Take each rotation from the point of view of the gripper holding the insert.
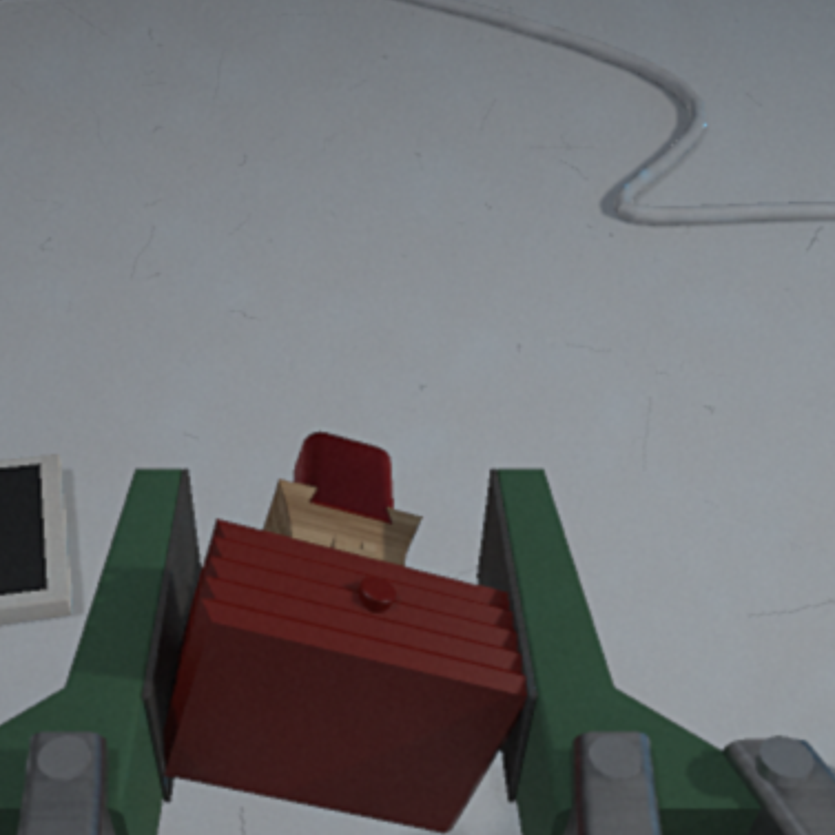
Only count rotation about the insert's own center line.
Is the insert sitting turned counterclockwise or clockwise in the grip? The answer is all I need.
clockwise
